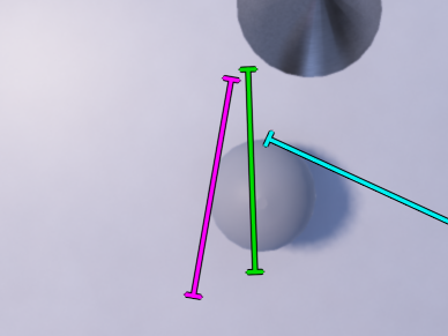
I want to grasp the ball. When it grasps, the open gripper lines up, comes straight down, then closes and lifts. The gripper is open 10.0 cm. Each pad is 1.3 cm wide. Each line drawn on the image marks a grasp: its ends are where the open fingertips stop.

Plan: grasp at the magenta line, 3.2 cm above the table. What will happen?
A finger catches its edge, and pushes it aside.
